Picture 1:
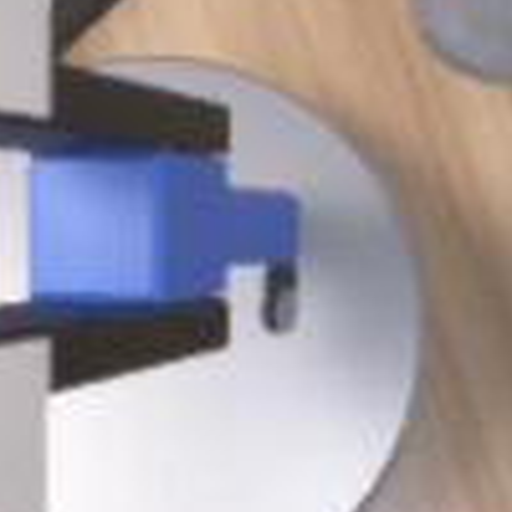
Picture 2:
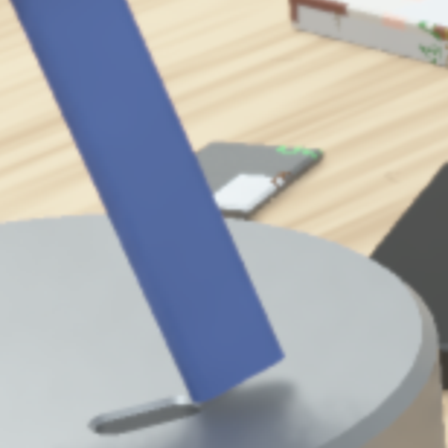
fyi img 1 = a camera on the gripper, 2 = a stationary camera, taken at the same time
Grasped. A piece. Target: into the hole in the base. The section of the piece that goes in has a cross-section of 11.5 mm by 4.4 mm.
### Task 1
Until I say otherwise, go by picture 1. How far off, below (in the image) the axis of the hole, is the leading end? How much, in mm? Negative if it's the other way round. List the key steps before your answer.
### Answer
Leading end at (285, 226), hole at (279, 294)
Gap along the axis ≈ 1.7 mm
Pushed straight in, it lands at (286, 228)
Its miss has a component of 65.8 px toward the top of the picture
Scale that way ≈ 6.09 px/mm
Offset = 65.8 / 6.09 = 10.8 mm
=> -10.8
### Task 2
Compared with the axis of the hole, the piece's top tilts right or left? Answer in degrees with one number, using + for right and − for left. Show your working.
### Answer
Leading end at (285, 226)
50 mm back along its center line: (167, 226)
If it were straight, that would be at (259, 128)
The difference has a component of 94.9 px left
At about 8.1 px/mm, that's 94.9 / 8.1 = 11.7 mm
Its top leans asin(11.7 / 50) = 14° that way, so its leading end points right
=> -14
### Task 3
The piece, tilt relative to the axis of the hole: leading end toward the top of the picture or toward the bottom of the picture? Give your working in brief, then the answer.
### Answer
Leading end at (285, 226)
50 mm back along its center line: (167, 226)
If it were straight, that would be at (259, 128)
The difference has a component of 88.2 px toward the bottom of the picture
At about 7.83 px/mm, that's 88.2 / 7.83 = 11.3 mm
Its top leans asin(11.3 / 50) = 13° that way, so its leading end points toward the top of the picture
=> Up
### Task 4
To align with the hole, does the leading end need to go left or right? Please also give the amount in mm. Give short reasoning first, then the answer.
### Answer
Leading end at (285, 226), hole at (279, 294)
Gap along the axis ≈ 1.7 mm
Pushed straight in, it lands at (286, 228)
Its miss has a component of 7.6 px right
Scale that way ≈ 6.22 px/mm
Offset = 7.6 / 6.22 = 1.2 mm
=> 1.2 mm left
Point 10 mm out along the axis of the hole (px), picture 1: (275, 282)
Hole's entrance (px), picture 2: (146, 415)
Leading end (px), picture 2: (238, 378)
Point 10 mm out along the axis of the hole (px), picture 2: (136, 330)
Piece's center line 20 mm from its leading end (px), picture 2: (164, 214)
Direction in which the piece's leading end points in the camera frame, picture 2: [0.41, 0.87, 0.29]
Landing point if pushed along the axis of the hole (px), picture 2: (240, 392)
